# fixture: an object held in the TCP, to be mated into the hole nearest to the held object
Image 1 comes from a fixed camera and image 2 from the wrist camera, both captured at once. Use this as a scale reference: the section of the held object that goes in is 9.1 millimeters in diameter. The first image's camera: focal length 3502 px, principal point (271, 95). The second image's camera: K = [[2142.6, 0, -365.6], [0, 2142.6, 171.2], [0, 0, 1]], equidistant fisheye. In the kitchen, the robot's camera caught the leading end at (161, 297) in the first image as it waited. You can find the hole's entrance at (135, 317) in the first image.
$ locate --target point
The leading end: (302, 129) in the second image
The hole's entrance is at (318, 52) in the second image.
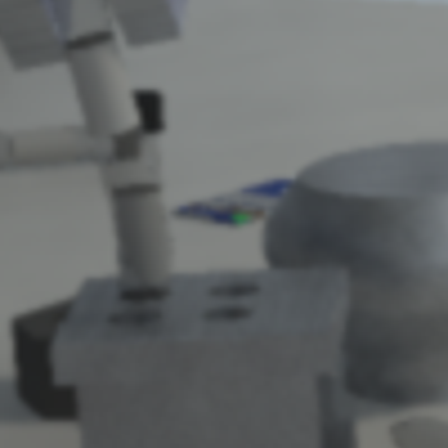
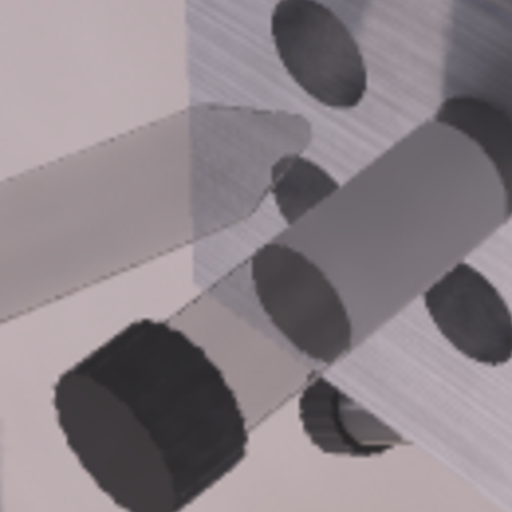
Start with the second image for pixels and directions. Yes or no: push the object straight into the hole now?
No. Swing the object's rear end 11 degrees toward the bottom of the picture and 4 degrees away from the viewer, pivoting on its leading end. Move the object 3.9 mm toward the top of the picture and 3.0 mm toward the viewer. Then guide it straight in.
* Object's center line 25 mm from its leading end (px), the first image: (124, 166)
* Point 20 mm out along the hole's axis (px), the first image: (127, 207)
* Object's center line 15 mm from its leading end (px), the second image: (147, 192)
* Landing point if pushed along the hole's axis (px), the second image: (330, 107)
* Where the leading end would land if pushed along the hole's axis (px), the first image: (162, 314)
